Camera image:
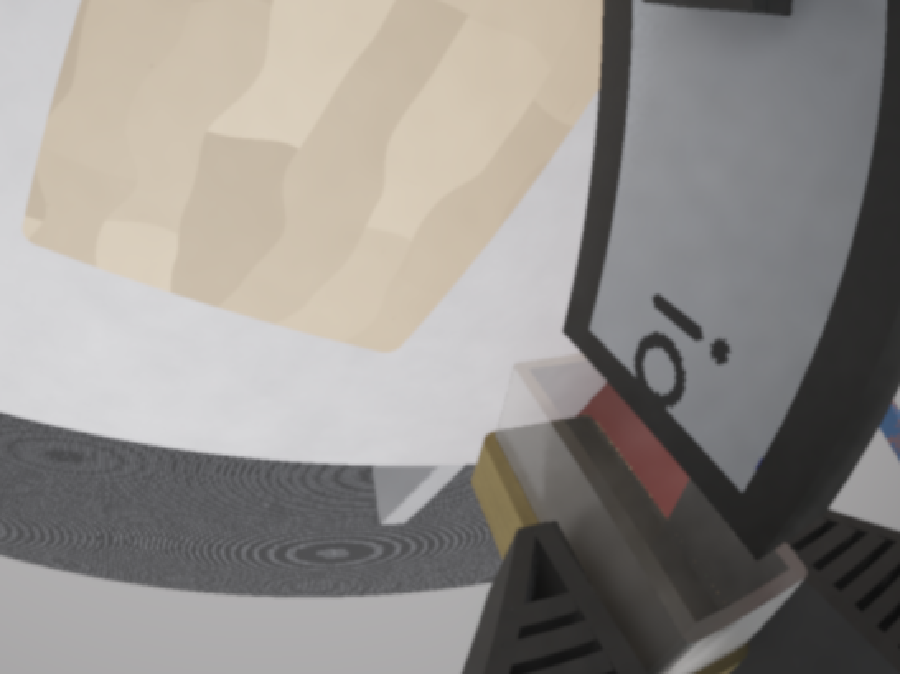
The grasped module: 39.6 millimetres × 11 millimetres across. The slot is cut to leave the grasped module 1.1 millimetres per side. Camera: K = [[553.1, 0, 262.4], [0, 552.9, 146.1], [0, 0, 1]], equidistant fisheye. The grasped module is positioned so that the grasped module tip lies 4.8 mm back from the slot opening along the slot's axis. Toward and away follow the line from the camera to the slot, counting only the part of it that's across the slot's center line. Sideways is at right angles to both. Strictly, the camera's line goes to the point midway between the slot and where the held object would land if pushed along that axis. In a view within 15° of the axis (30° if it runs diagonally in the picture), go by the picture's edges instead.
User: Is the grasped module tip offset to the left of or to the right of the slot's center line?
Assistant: right

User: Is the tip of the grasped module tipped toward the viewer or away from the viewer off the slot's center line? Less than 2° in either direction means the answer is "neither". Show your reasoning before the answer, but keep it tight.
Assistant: If it were straight, the grasped module would be seen about 56° from end-on
It's seen about 53° from end-on
Its rear end leans 56 - 53 = 3° toward the viewer, so its tip points away from the viewer
Answer: away

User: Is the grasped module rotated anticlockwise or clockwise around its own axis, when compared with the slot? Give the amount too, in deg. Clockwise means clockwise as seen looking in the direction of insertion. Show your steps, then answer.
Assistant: Across its tip, its midline runs from x=598, y=338 to x=779, y=536
Matched to the slot, that would run from x=602, y=337 to x=774, y=539
So it's rolled about 2° anticlockwise
Answer: anticlockwise, 2°

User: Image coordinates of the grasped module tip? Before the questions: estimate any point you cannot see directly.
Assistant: x=679, y=423

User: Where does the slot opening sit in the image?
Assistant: x=647, y=460

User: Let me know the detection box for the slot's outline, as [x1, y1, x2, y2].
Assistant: [528, 356, 789, 622]

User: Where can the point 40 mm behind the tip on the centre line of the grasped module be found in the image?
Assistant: x=772, y=35

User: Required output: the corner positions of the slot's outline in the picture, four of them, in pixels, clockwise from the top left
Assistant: x=528, y=369, x=607, y=356, x=789, y=568, x=695, y=622

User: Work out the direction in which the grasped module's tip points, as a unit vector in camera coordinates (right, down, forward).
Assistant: [0.03, 0.97, 0.25]

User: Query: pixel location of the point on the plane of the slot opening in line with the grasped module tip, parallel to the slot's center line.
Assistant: x=664, y=456
